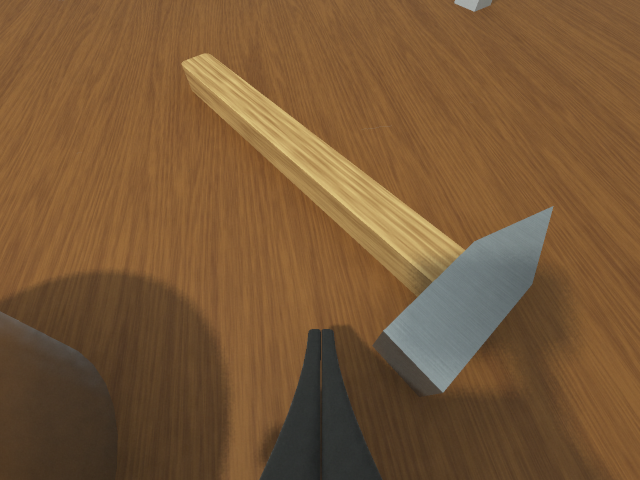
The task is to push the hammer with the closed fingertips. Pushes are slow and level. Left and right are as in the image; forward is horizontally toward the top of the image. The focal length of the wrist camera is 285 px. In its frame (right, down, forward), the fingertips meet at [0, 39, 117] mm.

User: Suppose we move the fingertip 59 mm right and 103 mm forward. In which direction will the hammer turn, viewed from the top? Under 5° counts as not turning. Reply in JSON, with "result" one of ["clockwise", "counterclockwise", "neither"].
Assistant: {"result": "clockwise"}

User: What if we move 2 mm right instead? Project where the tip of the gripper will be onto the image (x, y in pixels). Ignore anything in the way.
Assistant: [326, 334]

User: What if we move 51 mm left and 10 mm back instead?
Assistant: [191, 361]

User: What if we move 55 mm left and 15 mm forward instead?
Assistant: [196, 299]
